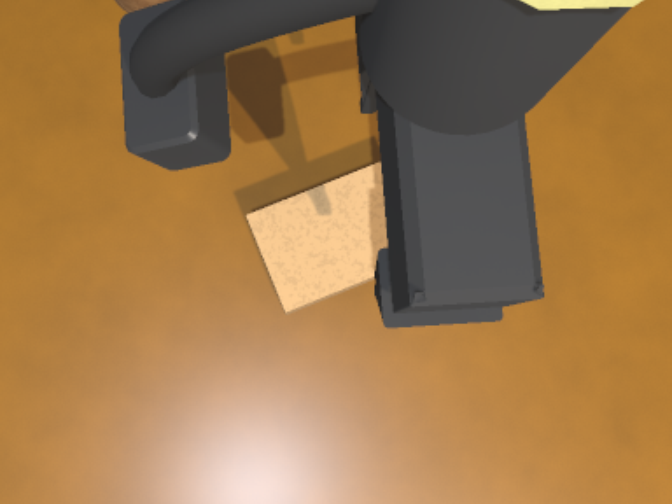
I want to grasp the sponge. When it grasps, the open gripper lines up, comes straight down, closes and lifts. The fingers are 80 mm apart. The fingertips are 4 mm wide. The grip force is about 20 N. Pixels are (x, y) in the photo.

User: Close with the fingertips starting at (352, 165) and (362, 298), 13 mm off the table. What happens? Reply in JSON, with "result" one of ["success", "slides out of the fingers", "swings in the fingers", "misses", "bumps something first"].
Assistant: {"result": "success"}
